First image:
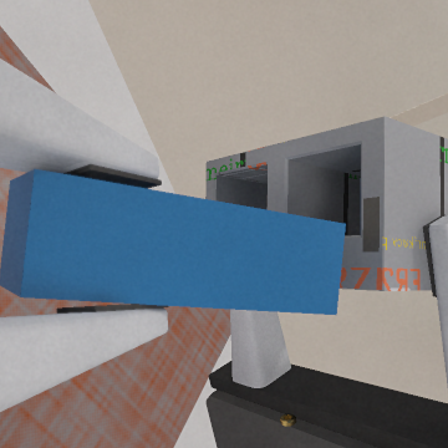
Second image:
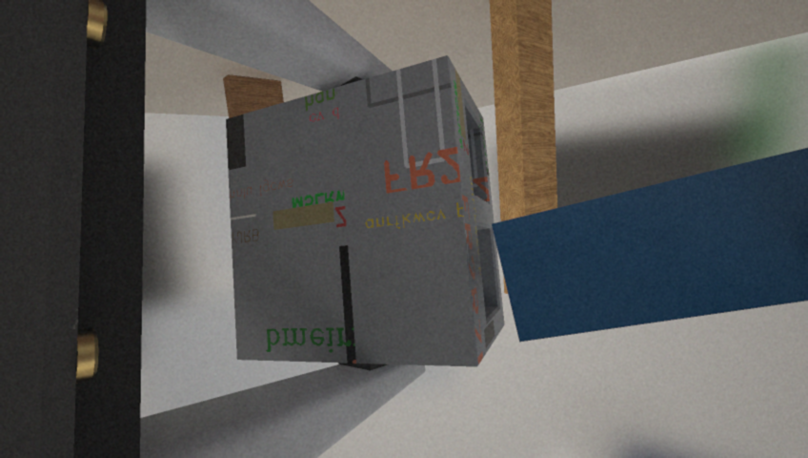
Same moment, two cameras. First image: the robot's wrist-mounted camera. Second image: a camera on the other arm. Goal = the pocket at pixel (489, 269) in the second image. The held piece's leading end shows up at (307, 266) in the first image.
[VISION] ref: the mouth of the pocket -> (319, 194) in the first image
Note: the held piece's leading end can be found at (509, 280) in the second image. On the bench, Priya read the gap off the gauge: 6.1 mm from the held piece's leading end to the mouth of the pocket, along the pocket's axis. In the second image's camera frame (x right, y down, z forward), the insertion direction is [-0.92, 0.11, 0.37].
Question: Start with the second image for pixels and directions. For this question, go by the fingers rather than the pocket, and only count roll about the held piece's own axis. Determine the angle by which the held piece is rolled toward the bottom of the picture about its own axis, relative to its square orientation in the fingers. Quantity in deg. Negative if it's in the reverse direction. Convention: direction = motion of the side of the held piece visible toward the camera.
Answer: -9
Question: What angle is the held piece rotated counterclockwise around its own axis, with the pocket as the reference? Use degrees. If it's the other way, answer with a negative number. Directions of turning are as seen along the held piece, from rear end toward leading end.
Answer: -4
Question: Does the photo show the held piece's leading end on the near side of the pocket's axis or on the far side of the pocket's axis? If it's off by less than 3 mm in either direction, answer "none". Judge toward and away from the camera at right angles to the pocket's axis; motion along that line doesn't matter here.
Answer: near side
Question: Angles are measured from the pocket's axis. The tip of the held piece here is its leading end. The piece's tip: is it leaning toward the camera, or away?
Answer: toward
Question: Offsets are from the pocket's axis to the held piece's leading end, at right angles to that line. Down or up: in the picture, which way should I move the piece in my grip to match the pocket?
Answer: up
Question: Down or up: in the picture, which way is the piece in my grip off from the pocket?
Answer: down
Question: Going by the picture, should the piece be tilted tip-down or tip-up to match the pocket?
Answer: tip-up
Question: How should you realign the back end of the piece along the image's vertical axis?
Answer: Tilt it down
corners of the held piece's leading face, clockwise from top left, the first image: (282, 224), (345, 223), (336, 315), (274, 303)
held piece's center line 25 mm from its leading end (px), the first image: (215, 255)
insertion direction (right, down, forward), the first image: [0.82, 0.04, 0.57]
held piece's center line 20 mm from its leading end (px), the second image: (629, 257)
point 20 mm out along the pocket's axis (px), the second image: (584, 262)
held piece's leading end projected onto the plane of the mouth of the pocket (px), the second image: (475, 282)
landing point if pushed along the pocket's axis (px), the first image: (324, 267)
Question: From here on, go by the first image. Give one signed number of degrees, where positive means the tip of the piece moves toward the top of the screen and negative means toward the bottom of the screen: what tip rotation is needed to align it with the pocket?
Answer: 2
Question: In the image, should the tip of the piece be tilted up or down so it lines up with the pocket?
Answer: up
